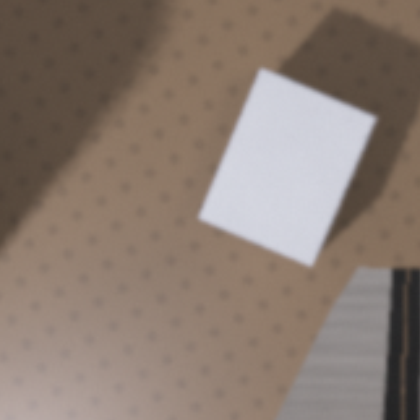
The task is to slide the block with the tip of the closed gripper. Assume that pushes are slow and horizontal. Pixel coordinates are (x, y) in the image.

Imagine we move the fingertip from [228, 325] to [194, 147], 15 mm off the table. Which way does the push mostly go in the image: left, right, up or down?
up

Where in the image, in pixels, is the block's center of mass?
[292, 165]

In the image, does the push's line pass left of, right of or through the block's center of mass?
Left of it

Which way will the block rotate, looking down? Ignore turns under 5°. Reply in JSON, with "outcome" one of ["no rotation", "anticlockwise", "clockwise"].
{"outcome": "clockwise"}
